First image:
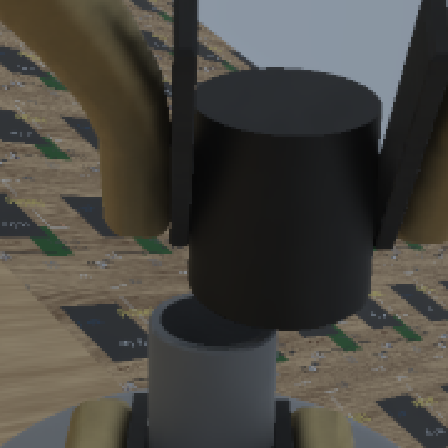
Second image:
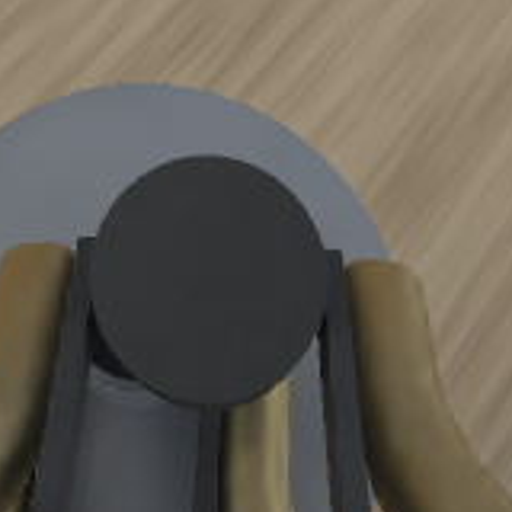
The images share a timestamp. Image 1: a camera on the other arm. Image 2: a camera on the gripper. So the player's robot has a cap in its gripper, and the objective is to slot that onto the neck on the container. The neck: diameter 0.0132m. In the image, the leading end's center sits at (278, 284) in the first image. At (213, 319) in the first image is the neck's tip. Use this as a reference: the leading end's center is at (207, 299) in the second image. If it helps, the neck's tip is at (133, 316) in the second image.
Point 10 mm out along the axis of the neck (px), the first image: (215, 228)
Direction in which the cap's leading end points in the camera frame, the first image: [-0.01, 0.96, 0.29]
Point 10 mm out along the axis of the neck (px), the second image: (129, 301)
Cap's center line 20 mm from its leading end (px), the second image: (208, 276)
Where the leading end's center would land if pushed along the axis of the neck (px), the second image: (207, 304)
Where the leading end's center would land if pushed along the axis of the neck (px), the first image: (277, 314)
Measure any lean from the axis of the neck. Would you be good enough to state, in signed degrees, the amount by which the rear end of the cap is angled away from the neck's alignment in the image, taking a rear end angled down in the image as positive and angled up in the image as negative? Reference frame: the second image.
+3°
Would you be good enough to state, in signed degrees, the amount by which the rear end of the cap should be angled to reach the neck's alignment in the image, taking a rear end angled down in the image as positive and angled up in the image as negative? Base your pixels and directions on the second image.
-3°
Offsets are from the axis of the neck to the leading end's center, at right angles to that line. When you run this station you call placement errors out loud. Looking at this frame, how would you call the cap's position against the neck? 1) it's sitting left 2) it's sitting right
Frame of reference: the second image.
2
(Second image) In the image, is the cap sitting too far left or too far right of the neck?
Right
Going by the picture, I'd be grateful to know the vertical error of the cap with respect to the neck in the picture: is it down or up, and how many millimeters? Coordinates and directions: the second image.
Up, 1.0 mm
